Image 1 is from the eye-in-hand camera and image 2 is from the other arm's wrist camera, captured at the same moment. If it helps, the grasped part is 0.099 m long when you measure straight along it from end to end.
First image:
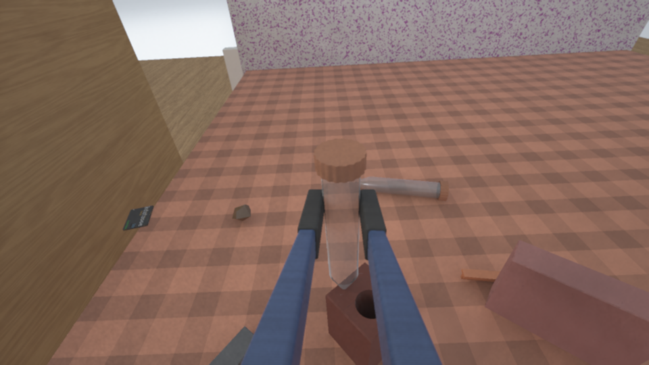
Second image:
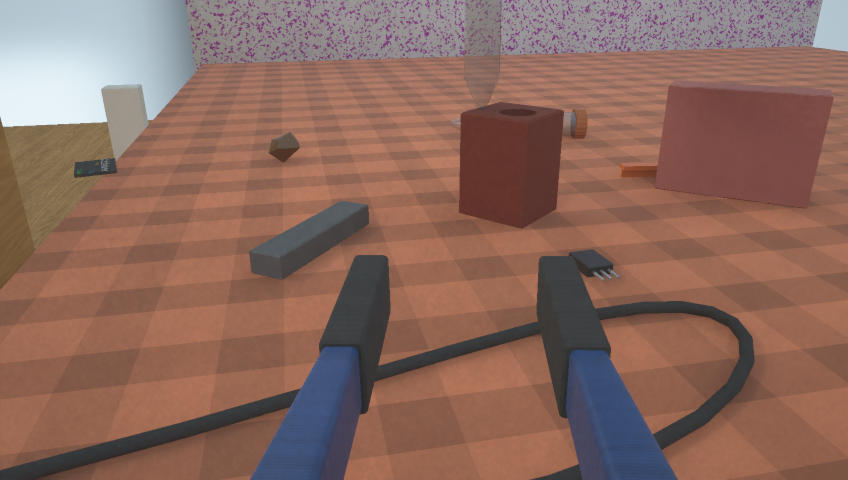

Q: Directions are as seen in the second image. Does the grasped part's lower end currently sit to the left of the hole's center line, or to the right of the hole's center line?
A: left
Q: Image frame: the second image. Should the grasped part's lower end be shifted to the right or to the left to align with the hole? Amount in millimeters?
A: right, 17.9 mm
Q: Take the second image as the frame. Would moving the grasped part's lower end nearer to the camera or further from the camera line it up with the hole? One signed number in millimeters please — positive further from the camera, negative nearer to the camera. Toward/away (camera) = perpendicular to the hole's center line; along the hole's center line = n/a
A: -6.8
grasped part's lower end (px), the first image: (344, 286)
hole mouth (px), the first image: (370, 303)
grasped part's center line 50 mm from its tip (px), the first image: (342, 232)
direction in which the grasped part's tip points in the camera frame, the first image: [0.06, 0.79, 0.62]
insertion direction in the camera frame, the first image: [0.05, 0.79, 0.62]
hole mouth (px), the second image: (517, 112)
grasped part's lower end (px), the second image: (481, 108)
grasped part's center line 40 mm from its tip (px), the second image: (482, 24)
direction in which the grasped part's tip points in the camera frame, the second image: [0.02, 0.92, 0.39]
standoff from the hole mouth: 0.2 mm
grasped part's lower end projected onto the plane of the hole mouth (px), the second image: (481, 109)
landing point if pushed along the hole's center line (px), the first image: (344, 286)
